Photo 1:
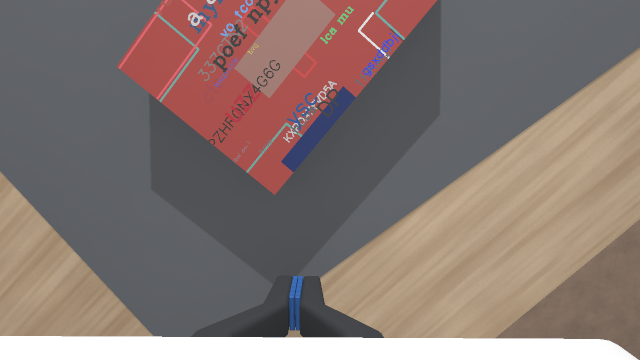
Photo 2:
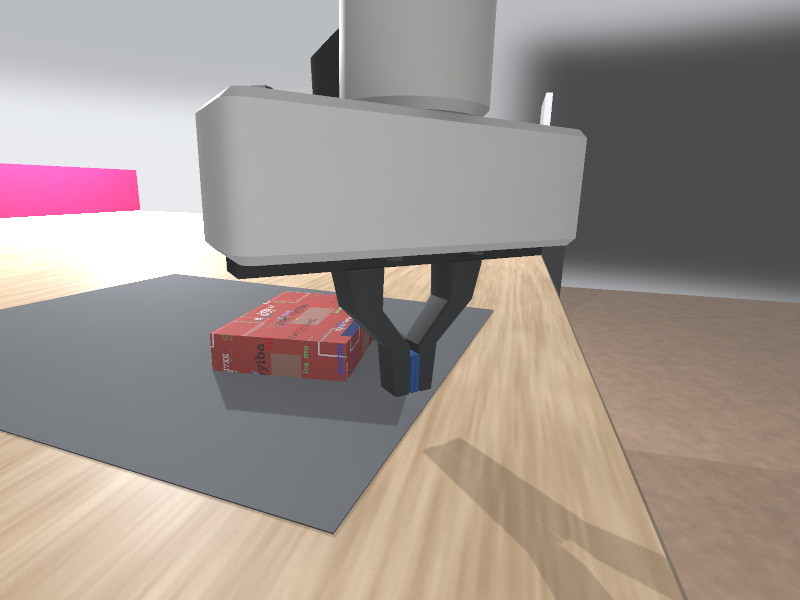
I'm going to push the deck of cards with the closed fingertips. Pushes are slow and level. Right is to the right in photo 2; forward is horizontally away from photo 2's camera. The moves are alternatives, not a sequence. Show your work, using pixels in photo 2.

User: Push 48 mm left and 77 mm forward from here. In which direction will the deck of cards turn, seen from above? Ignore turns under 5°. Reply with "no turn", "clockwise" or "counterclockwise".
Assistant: Center of mass: (310, 328)
Path: (405, 386) to (318, 327)
Looking along the push, its line passes 2 mm right of the center of mass.
The fingertip meets that side 50° from head-on, so it slides along it, and the force ends up left of the center of mass.
That turns it clockwise.
Answer: clockwise

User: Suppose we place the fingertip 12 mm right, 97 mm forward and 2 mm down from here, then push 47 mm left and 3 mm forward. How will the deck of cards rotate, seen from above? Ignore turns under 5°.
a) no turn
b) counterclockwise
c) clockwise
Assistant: Center of mass: (310, 328)
Path: (424, 322) to (346, 319)
Looking along the push, its line passes 20 mm right of the center of mass.
Pushing on the right turns it counterclockwise.
Answer: b

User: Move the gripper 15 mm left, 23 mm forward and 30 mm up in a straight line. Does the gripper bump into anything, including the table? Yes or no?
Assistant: Path of the gripper's tip: (405, 386) to (372, 298)
Height above the table: 12 mm to 42 mm
Nothing is in the way.
Answer: No

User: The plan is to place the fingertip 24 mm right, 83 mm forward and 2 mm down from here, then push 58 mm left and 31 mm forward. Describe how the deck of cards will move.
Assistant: Center of mass: (310, 328)
Path: (445, 330) to (350, 313)
Looking along the push, its line passes 39 mm right of the center of mass.
Pushing on the right turns it counterclockwise.
Answer: It slides, and turns counterclockwise by about 25° (seen from above).

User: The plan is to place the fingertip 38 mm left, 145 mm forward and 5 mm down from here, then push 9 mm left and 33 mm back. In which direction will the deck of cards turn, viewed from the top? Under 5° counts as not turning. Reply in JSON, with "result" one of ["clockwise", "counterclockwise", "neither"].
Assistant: Center of mass: (310, 328)
Path: (349, 305) to (330, 317)
Looking along the push, its line passes 2 mm right of the center of mass.
That leaves almost no lever to turn it.
Answer: {"result": "neither"}

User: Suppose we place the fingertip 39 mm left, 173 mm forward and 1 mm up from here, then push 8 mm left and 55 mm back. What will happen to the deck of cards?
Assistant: Center of mass: (310, 328)
Path: (351, 288) to (330, 305)
The line of the push goes through the center of mass.
That leaves almost no lever to turn it.
Answer: It slides along with almost no turn.

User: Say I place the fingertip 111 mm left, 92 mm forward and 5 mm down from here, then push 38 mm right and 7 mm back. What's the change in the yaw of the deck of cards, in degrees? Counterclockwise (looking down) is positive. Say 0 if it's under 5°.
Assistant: Center of mass: (310, 328)
Path: (216, 324) to (278, 329)
The line of the push goes through the center of mass.
That leaves almost no lever to turn it.
Answer: 0
